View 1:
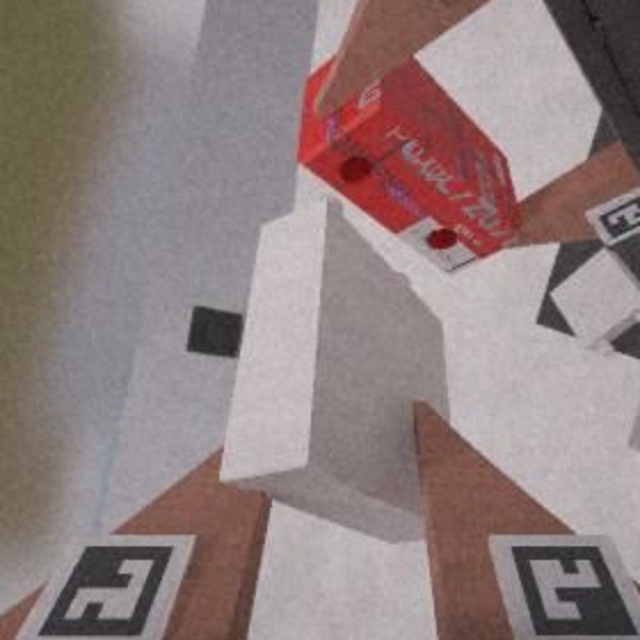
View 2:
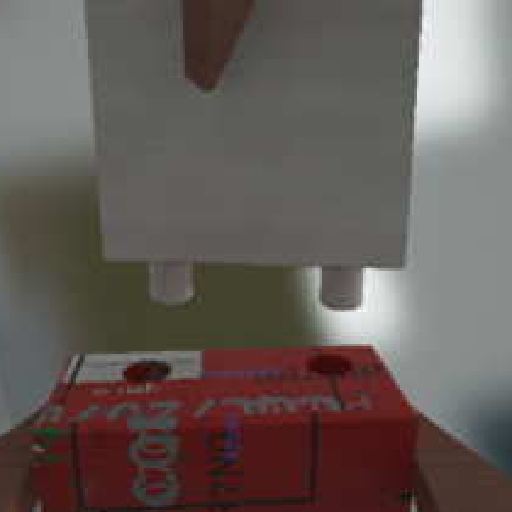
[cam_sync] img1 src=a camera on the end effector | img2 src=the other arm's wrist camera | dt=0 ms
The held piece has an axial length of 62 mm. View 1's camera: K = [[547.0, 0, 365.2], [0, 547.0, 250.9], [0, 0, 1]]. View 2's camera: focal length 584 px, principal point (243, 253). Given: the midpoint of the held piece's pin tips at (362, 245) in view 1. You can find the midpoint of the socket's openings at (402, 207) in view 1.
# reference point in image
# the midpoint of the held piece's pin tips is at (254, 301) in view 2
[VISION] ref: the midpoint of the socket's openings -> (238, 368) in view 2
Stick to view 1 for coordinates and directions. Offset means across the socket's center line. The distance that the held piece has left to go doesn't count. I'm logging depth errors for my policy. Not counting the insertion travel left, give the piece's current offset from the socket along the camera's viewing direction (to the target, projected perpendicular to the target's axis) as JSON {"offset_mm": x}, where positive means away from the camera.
{"offset_mm": 3.6}
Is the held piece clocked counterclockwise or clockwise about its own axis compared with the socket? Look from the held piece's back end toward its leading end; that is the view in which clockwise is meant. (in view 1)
Clockwise
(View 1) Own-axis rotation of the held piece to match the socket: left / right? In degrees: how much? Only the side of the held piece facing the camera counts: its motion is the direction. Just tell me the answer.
11° left
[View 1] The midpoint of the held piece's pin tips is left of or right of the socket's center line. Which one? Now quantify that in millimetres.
10.4 mm left
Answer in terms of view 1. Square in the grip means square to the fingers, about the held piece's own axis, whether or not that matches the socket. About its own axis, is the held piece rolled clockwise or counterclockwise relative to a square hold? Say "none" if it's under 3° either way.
Counterclockwise
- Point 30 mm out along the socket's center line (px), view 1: (408, 306)
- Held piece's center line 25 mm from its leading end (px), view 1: (361, 332)
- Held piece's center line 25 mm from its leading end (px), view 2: (254, 176)
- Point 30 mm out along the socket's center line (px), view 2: (237, 210)
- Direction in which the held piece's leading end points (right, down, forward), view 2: [0.01, 0.96, 0.27]
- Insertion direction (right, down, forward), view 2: [0.01, 0.96, 0.28]
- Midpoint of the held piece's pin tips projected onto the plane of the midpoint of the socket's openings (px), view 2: (254, 343)
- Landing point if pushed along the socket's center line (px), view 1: (363, 218)
